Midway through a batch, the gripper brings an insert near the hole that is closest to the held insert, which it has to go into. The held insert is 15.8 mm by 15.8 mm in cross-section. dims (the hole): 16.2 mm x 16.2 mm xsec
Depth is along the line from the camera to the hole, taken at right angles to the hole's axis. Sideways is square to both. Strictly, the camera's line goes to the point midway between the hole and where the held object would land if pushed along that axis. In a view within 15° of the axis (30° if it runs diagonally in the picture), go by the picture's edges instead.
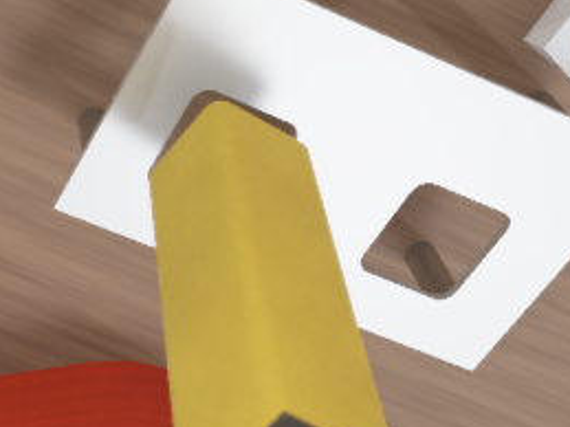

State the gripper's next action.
Swing the insert's back end 5 deg right and 5 deg to the near side, pivoting on its tip. Twist it 6 deg counterclockwise, as seen from its back end. Shift the insert 4 mm to the far side. Then slide it straight in.
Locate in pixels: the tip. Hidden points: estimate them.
(226, 163)
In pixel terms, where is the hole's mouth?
(221, 156)
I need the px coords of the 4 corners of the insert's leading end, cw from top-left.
(216, 99), (305, 148), (236, 222), (150, 177)
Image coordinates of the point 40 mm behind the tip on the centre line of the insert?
(267, 378)
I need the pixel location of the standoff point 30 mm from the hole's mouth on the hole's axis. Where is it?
(265, 275)
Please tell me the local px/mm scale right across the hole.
7.5
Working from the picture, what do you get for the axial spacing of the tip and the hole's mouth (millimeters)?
8 mm
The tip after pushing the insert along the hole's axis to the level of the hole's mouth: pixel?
(215, 133)
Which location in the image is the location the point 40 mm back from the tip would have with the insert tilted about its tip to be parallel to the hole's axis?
(294, 346)
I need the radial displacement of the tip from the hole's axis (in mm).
4 mm
